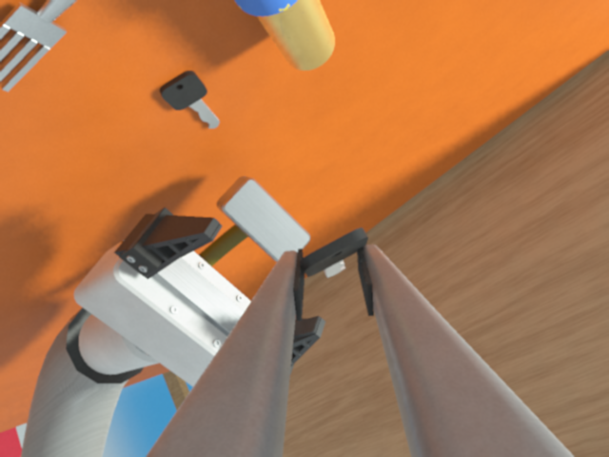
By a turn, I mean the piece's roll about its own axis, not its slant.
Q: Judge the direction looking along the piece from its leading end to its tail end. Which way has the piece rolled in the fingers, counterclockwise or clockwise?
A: Clockwise
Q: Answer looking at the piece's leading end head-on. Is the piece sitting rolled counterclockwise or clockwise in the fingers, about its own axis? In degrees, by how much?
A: 24° clockwise
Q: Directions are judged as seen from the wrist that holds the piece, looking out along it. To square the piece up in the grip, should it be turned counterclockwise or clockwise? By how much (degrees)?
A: 24° clockwise
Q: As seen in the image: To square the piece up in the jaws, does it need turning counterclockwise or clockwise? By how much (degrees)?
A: 24° clockwise
